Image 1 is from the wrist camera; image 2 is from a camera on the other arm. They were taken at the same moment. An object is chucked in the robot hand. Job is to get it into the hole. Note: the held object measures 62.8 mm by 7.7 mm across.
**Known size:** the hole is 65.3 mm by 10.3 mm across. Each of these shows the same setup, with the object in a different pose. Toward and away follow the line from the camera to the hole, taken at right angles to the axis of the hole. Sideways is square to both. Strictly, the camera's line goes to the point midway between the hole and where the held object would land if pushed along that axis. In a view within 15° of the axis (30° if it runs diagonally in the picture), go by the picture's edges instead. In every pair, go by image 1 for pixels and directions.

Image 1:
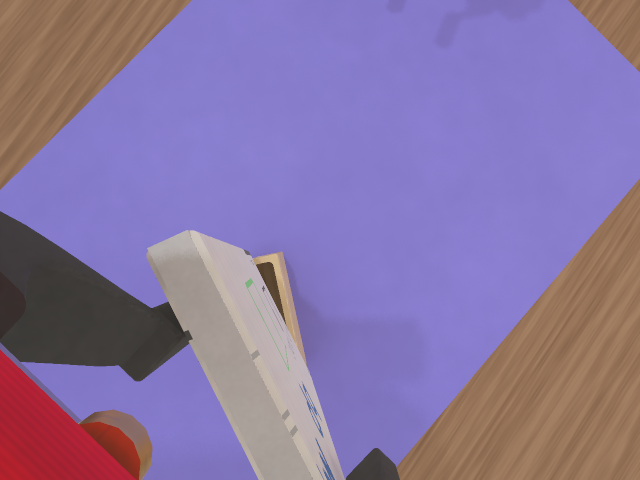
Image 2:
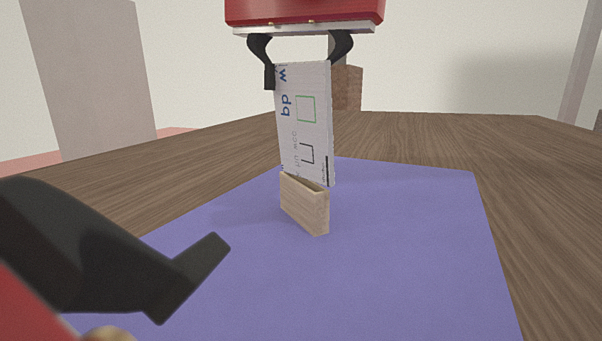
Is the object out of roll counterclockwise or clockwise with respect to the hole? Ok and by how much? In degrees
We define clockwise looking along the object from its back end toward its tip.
14 deg counterclockwise
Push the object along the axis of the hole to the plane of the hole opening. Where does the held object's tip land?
(272, 313)
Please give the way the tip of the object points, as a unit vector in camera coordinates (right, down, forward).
[-0.16, 0.07, 0.98]
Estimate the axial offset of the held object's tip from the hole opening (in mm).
5

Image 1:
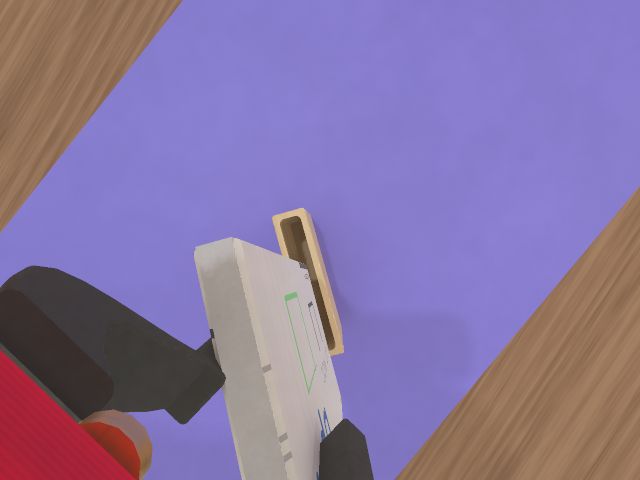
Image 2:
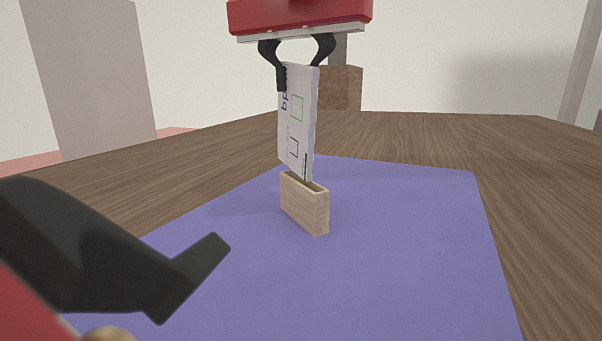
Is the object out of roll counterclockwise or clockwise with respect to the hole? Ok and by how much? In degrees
0 deg
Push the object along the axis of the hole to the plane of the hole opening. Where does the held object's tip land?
(316, 329)
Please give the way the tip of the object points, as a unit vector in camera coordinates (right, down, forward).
[0.05, 0.13, 0.99]
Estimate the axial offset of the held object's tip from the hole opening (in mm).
5

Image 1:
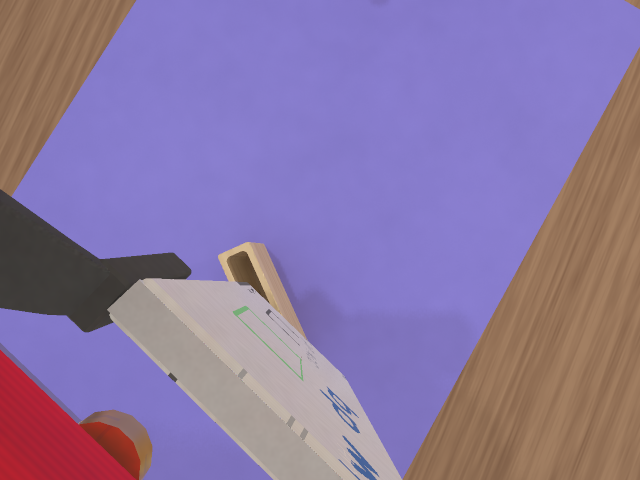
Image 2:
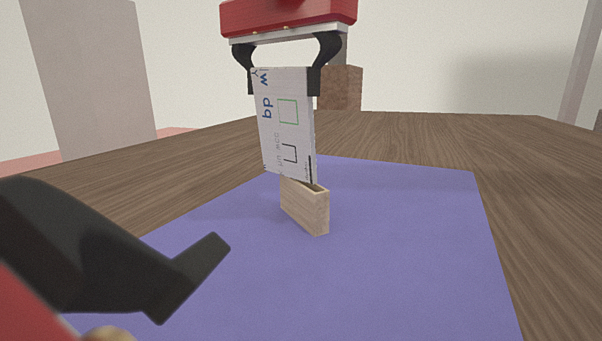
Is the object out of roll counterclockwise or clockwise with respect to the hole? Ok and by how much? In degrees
22 deg counterclockwise
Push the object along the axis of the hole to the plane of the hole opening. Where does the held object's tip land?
(290, 334)
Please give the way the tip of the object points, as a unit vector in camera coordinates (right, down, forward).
[-0.10, 0.14, 0.98]
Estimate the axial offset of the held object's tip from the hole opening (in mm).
2
